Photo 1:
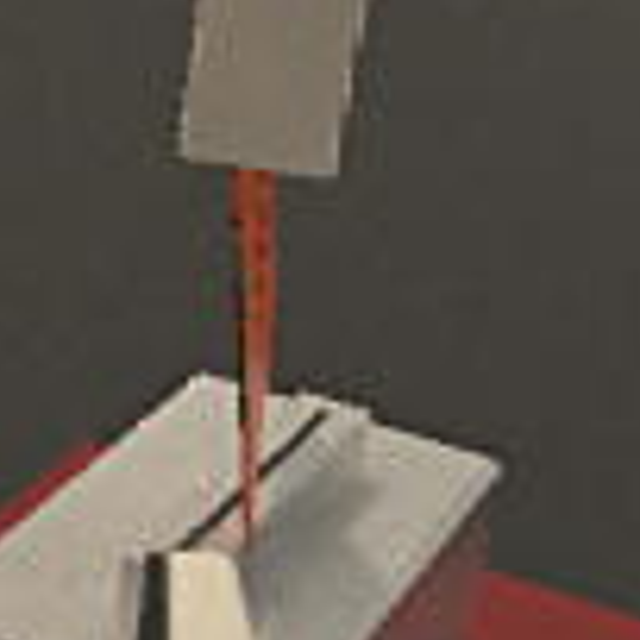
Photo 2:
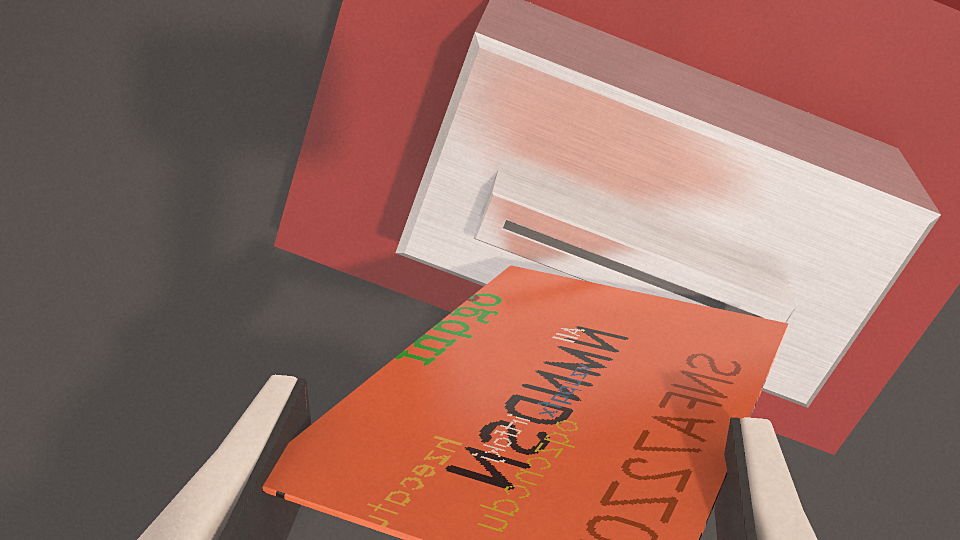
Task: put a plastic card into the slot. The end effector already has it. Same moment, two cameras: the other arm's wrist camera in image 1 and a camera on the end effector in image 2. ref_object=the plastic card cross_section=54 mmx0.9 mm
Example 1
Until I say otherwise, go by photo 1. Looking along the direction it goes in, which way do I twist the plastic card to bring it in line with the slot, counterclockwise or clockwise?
Twist it 19° clockwise.

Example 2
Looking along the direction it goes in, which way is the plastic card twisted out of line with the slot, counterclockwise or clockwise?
It's twisted 19° counterclockwise out of line.

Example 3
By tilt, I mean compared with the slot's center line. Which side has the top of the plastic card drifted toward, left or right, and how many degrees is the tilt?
Left, 7°

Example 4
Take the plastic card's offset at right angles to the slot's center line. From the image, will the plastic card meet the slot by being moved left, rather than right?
No

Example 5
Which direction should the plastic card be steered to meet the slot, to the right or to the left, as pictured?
It should be steered to the right.

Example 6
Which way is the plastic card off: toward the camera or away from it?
Away from the camera, 1.3 mm.

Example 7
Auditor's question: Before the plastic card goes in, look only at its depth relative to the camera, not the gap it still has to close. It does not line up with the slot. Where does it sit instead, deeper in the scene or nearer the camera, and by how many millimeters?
Deeper in the scene, 1.3 mm

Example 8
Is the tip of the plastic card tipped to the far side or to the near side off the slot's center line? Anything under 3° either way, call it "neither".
Far side
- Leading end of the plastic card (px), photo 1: x=260, y=413
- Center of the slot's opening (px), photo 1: x=256, y=477
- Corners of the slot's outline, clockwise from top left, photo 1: x=172, y=550, x=318, y=410, x=330, y=413, x=185, y=554
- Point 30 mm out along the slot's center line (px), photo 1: x=287, y=280
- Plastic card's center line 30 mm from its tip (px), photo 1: x=256, y=244
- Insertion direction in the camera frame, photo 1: [-0.06, 0.92, 0.38]
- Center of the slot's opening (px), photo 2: x=634, y=273
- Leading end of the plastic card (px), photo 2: x=642, y=294
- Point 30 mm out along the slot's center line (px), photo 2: x=636, y=359
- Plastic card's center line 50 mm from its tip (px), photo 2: x=546, y=410
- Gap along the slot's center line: 9.2 mm
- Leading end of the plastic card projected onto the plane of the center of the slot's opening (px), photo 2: x=641, y=270
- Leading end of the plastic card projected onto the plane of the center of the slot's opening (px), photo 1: x=251, y=472
